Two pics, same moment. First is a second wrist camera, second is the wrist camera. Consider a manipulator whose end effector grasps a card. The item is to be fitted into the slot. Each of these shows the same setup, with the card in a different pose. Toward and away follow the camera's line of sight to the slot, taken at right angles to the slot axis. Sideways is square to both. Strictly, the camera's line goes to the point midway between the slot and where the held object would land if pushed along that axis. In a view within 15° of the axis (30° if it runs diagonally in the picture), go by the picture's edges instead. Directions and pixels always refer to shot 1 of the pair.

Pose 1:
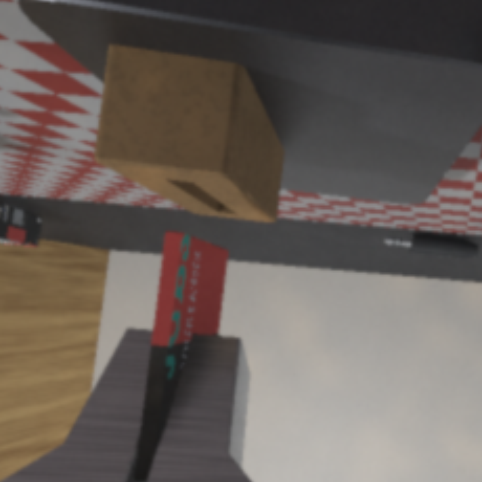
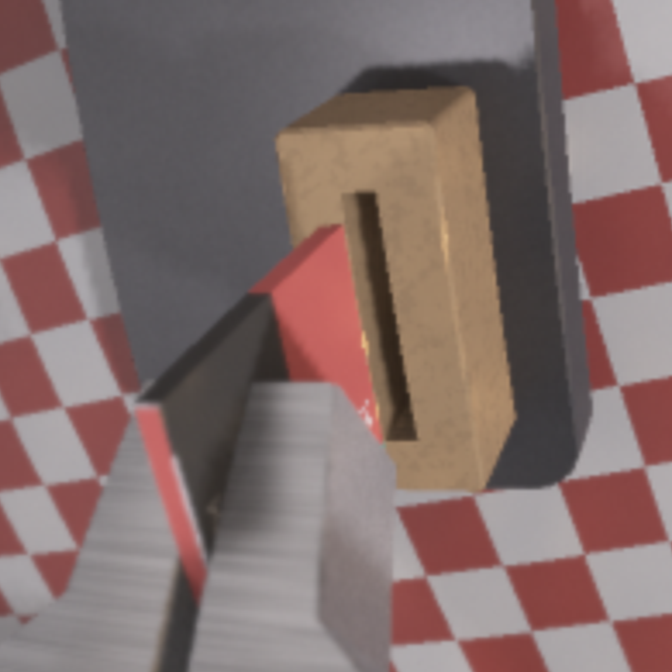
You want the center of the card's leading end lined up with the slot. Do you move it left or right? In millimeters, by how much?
0.0 mm

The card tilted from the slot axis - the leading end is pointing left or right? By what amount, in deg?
0°

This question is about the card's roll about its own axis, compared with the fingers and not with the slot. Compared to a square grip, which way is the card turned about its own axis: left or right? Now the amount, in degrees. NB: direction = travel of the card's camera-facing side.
0°

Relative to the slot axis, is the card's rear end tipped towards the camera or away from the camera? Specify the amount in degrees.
0°

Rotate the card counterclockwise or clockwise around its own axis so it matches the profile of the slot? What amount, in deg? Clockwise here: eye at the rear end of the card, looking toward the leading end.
0°
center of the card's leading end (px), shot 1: (202, 241)
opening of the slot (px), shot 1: (207, 199)

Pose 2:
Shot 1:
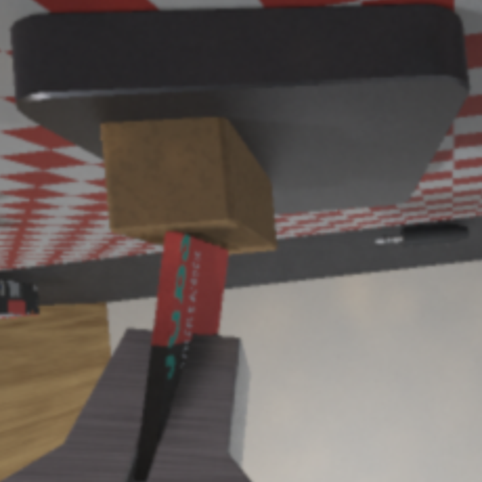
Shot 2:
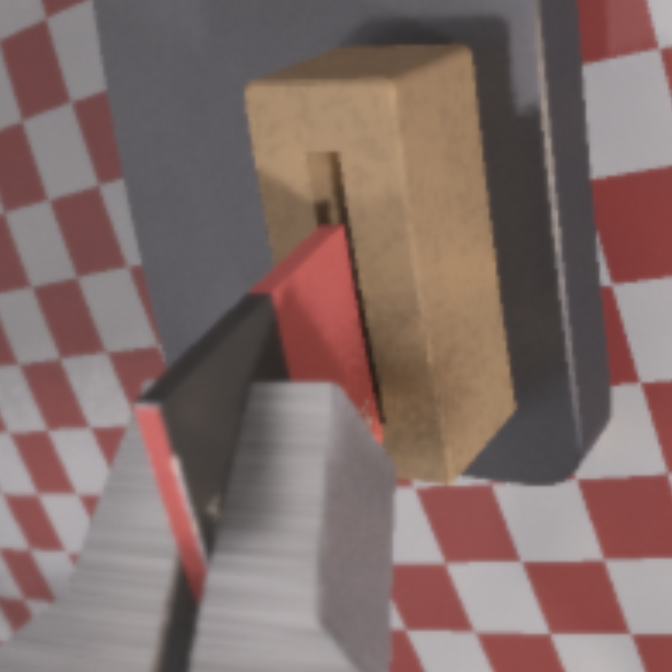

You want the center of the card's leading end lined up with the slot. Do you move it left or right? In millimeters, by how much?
1.6 mm right

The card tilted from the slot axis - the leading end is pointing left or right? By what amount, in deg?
11° right

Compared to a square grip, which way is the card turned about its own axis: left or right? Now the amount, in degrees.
0°

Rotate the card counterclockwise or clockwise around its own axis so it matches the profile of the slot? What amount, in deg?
0°
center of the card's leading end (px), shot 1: (202, 241)
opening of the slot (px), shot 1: (213, 243)

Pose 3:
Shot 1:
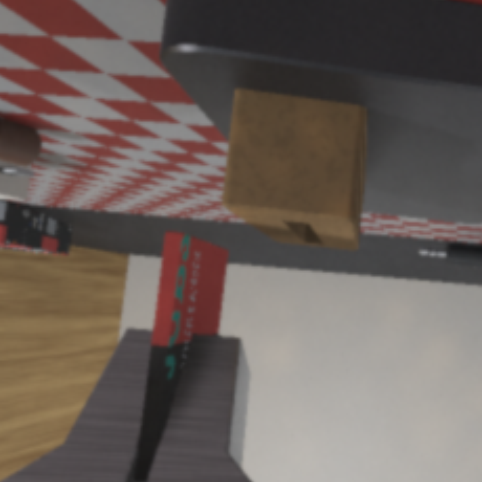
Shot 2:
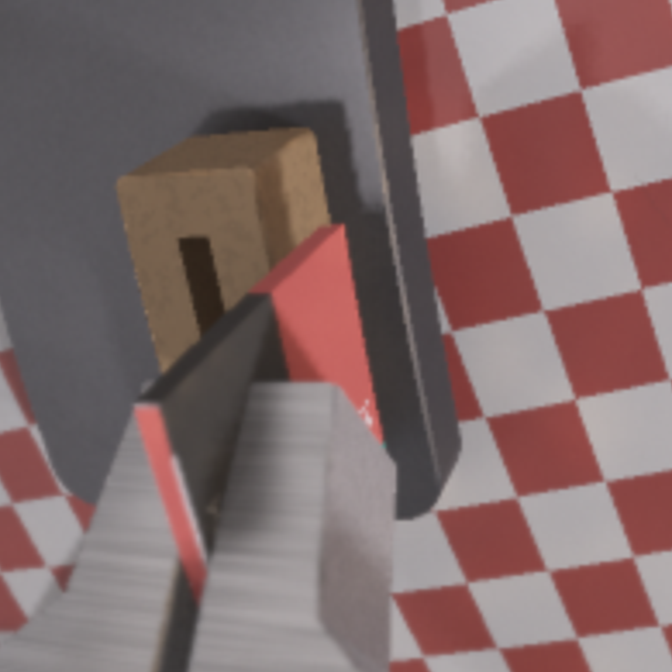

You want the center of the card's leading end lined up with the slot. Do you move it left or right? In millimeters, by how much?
14.8 mm right

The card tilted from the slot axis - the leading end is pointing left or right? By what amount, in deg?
0°

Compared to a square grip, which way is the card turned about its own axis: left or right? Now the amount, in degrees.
0°

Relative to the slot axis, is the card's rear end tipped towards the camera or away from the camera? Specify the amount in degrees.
0°

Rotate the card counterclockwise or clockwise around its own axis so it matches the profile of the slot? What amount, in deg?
1° counterclockwise
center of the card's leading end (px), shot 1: (202, 241)
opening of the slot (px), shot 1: (306, 234)

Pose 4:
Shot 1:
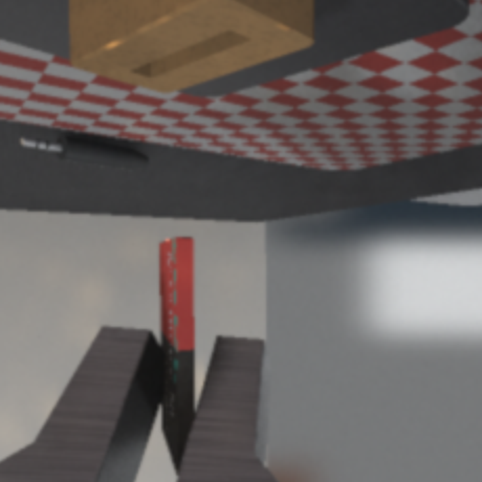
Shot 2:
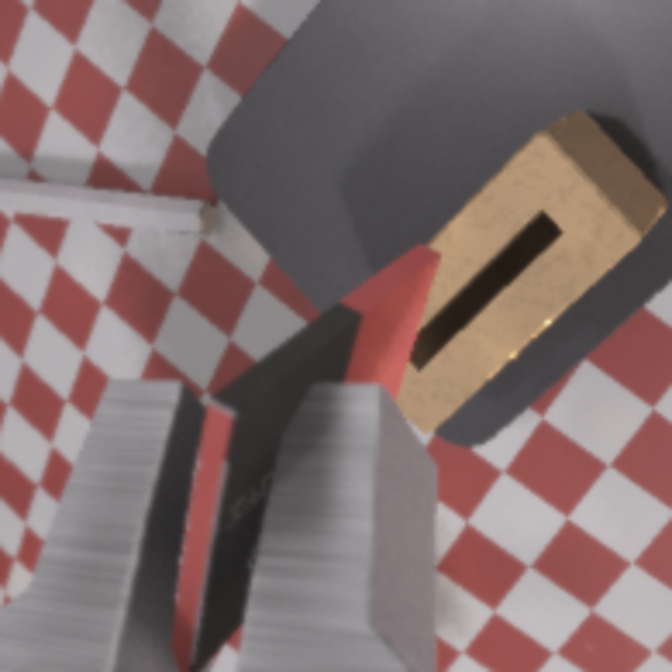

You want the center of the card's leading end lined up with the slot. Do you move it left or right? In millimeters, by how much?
1.8 mm right

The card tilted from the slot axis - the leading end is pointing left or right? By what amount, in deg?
0°

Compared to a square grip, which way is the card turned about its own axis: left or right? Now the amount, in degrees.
25° right

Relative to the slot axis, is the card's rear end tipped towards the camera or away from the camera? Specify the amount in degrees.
0°

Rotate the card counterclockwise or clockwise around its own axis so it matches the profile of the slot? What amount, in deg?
24° clockwise
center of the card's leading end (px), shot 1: (174, 240)
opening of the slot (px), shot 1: (185, 56)

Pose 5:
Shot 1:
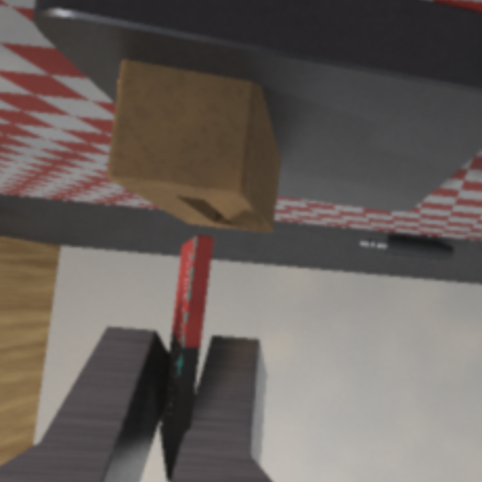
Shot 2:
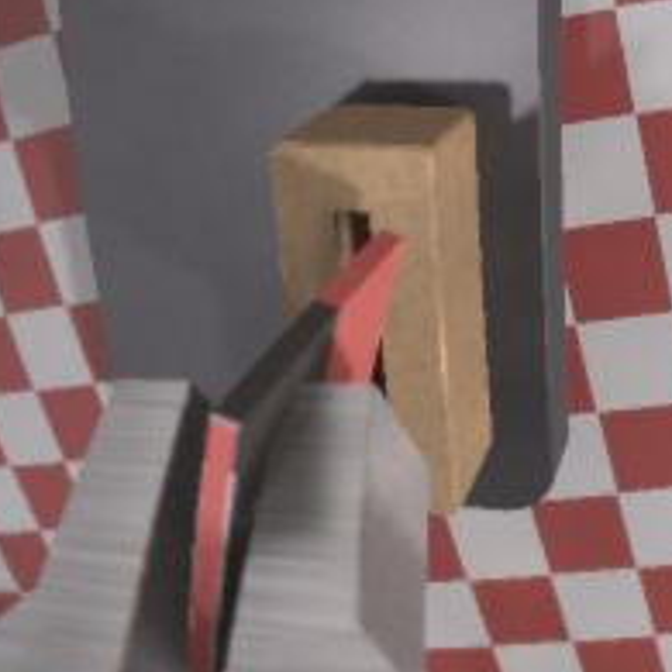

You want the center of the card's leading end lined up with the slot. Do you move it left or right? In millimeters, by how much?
1.5 mm right

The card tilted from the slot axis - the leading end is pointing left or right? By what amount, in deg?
0°

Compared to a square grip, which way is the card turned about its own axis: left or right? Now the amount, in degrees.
22° right

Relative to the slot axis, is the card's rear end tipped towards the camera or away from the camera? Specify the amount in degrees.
0°

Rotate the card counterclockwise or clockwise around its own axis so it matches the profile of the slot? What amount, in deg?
18° counterclockwise
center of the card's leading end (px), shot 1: (196, 241)
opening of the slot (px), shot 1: (210, 213)

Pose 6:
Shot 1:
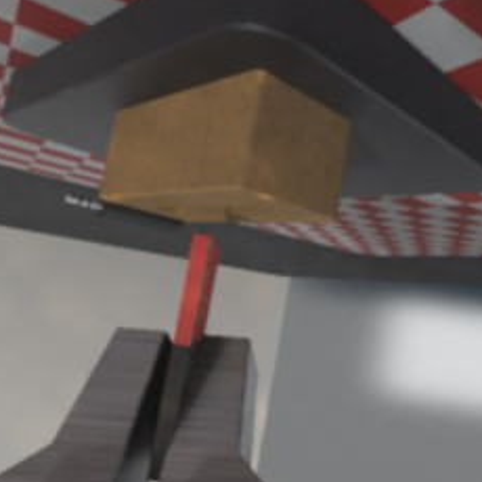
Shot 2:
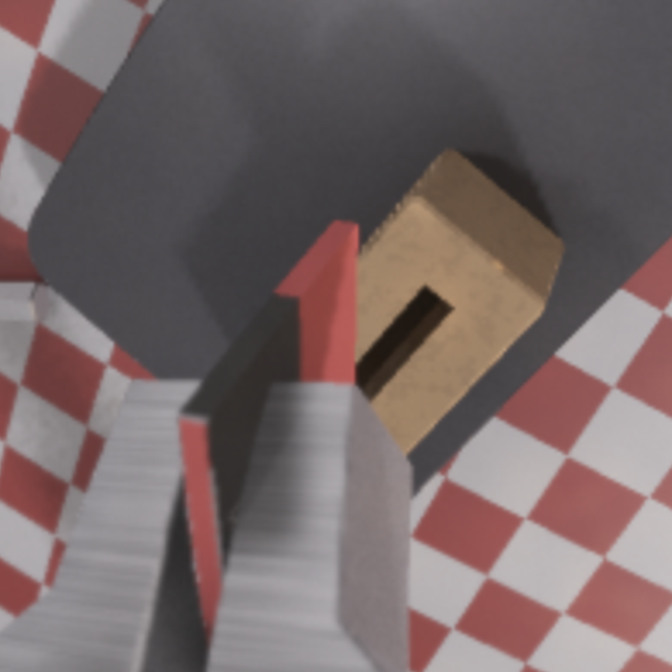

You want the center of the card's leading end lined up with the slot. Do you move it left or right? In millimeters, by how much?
0.9 mm left

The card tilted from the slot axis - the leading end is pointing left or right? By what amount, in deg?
0°

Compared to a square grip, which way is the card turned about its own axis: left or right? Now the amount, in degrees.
12° right

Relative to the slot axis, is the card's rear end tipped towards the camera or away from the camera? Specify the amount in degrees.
0°

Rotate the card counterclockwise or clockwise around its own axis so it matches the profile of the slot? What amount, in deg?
35° clockwise
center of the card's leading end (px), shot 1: (209, 242)
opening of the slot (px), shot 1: (208, 210)
